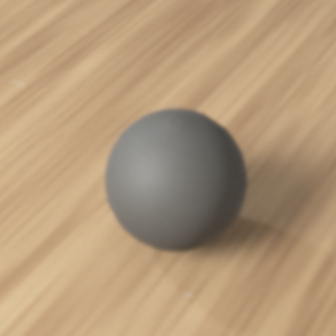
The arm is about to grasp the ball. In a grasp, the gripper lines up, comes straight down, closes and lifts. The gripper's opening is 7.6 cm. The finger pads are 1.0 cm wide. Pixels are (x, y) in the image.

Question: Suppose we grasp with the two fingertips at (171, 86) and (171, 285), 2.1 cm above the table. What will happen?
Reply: It's held firmly, and lifts cleanly.
